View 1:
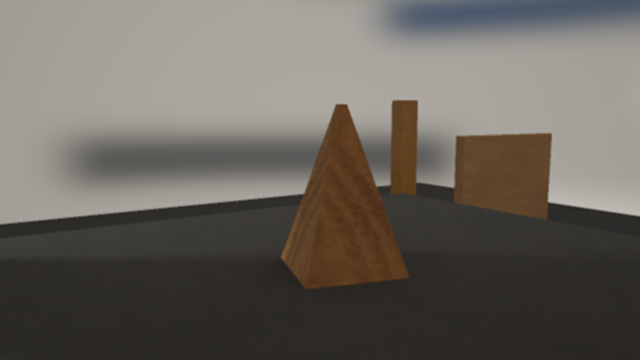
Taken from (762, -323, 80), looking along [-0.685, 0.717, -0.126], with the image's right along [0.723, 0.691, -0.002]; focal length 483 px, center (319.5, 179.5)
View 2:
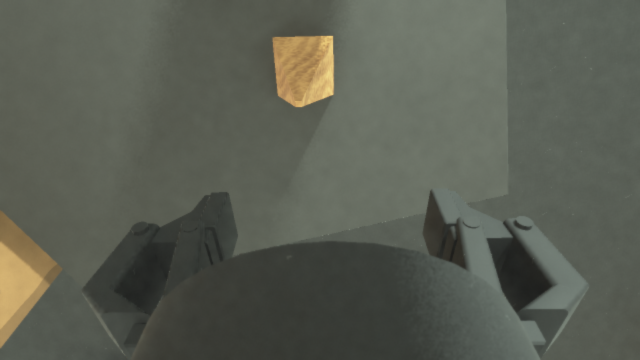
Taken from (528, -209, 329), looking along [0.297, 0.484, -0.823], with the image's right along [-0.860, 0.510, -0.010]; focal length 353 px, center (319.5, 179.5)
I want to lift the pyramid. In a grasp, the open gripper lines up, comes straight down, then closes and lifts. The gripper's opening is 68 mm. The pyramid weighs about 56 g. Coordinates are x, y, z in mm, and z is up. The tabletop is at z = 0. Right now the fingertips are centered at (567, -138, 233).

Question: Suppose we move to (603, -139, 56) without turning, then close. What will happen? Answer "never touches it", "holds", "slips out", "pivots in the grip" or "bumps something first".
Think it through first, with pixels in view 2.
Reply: Open fingertips: (244, 87) and (329, 85)
Their height above the table: 56 mm
Way in: clear.
The fingers overlap it by 31 mm from their tips.
Width at the pads: 21 mm
Once gripped, the pads press on it about 15° from head-on.
Weight: about 56 g
Center of mass: (302, 75), 2 mm horizontally from the middle of where it's gripped
The pads can hold that.
Answer: holds

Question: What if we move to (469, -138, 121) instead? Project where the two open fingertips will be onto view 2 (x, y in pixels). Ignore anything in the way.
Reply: (423, 8) and (551, 4)

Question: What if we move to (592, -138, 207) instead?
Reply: (201, 198) and (357, 195)

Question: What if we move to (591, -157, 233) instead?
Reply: (147, 205) and (341, 202)

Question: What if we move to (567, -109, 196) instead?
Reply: (288, 205) and (429, 203)

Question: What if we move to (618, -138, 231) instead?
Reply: (136, 259) and (305, 257)

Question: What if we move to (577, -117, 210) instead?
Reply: (257, 221) and (410, 219)

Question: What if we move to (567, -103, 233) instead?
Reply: (288, 272) and (457, 271)

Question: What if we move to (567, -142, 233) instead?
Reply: (228, 208) and (422, 205)
